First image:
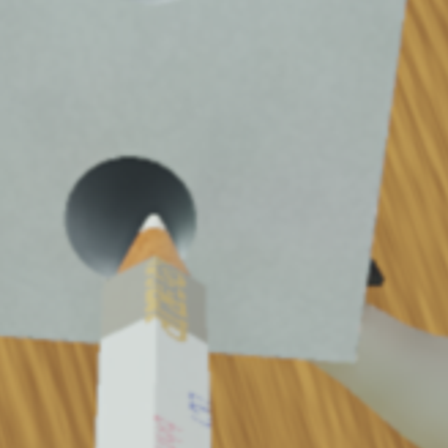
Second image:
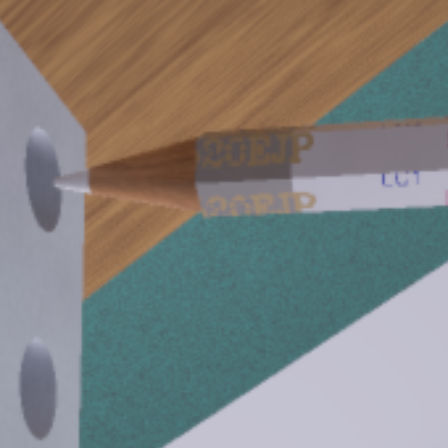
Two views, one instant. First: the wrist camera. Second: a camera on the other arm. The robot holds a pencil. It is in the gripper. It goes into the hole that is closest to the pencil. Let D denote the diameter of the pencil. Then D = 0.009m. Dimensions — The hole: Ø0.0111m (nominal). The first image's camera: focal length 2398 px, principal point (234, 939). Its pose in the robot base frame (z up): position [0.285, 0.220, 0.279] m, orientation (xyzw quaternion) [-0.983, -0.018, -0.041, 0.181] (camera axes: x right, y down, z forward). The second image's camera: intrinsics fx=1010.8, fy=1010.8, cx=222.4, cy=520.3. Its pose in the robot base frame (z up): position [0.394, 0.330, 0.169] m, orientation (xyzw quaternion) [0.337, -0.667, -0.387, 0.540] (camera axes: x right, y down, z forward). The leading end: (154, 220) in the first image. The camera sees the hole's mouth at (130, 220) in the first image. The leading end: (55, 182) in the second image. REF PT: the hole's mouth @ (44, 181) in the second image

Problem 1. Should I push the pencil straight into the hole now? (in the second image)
No. Move the pencil 2.1 mm to the far side. Then guide it straight in.
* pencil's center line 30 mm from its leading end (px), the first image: (153, 393)
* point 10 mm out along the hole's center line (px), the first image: (129, 272)
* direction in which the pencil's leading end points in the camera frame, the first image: [-0.02, -0.65, 0.76]
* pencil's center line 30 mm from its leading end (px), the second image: (330, 167)
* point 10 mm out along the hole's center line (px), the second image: (130, 176)
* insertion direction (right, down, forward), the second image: [-0.98, -0.01, 0.19]
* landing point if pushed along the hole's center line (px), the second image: (37, 183)
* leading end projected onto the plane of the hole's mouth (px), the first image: (154, 210)
